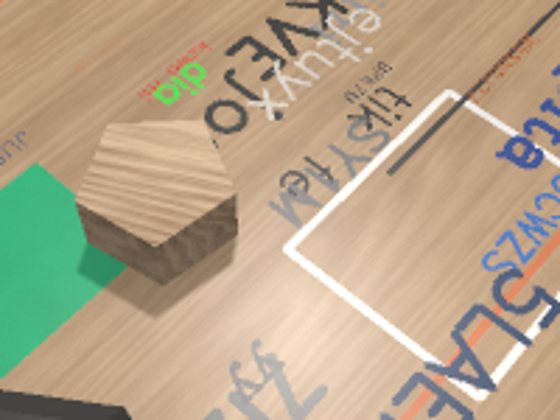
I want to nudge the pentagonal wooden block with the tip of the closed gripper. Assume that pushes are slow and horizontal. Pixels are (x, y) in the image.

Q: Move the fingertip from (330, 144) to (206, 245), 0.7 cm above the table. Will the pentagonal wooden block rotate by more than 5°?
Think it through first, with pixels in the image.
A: In the image, it goes mostly left.
The center of mass is at (159, 197). Projected to the push's height, it's at (161, 206).
The push's line passes below the center of mass.
Pushing left, below the center of mass, turns it clockwise.
Answer: Yes.
